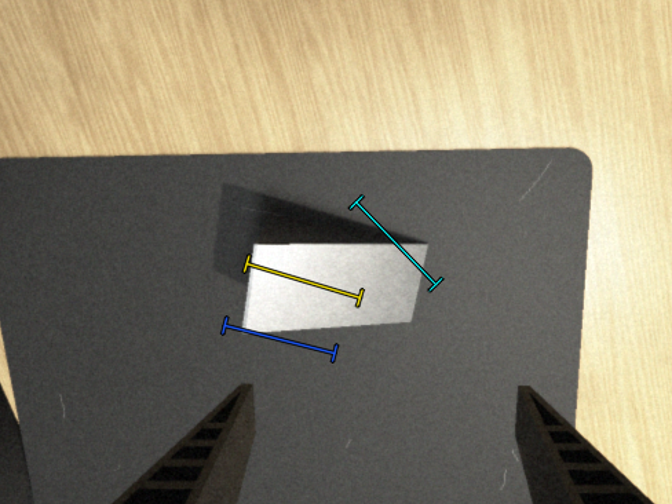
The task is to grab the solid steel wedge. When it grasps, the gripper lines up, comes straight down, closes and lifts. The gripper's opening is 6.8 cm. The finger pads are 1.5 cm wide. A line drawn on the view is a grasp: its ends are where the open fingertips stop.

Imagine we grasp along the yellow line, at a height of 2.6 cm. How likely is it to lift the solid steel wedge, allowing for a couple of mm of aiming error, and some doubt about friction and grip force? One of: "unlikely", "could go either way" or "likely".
unlikely
